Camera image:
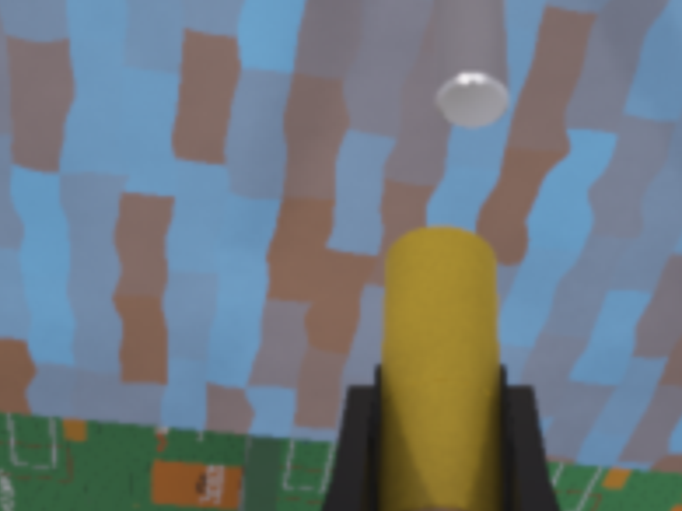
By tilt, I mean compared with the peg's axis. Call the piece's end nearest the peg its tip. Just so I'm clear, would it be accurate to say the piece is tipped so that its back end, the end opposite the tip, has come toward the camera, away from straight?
Yes
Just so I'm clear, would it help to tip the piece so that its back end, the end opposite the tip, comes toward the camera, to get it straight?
No
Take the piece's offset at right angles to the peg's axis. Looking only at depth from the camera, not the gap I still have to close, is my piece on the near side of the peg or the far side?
It's on the far side.
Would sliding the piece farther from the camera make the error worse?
Yes
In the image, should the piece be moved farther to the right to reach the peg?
Yes
